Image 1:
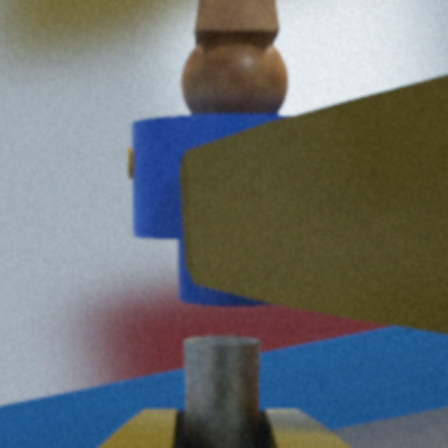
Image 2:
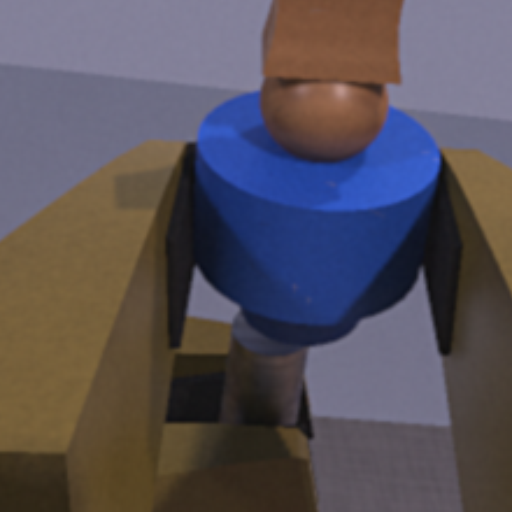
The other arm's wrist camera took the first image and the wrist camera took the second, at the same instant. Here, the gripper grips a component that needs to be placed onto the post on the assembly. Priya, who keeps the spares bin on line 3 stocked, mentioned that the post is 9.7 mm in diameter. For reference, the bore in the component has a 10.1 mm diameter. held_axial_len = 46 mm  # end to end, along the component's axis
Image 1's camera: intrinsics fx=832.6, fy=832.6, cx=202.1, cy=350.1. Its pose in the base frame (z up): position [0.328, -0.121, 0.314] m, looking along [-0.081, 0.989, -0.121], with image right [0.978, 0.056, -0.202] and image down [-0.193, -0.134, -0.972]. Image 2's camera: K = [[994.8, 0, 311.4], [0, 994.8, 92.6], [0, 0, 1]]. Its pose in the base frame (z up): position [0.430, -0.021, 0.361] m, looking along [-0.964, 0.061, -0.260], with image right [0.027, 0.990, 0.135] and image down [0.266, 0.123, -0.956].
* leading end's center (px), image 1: (233, 300)
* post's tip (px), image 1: (222, 340)
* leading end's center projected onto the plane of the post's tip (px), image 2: (294, 338)
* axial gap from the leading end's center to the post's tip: 5.0 mm
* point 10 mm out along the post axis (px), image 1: (222, 262)

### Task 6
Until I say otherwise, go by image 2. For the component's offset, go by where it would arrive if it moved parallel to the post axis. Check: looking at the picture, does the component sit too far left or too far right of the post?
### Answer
Too far right

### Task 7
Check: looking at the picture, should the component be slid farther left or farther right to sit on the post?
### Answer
Farther left
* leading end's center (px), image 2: (300, 306)
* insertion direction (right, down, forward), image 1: [0.00, 0.99, 0.14]

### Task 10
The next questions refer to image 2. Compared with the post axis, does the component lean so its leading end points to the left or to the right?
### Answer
right
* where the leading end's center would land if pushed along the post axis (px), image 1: (233, 337)
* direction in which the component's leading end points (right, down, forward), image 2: [-0.10, 0.89, 0.45]
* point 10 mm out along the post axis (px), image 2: (281, 261)

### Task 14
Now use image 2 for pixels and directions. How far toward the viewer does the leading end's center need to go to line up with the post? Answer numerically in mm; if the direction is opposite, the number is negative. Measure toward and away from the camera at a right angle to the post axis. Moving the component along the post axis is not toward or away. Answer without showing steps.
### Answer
-1.2
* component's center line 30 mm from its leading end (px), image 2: (326, 78)
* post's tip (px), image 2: (271, 328)
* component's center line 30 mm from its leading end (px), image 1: (235, 60)

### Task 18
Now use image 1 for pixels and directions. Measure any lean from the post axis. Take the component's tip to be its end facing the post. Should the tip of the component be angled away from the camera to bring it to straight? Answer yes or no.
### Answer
no
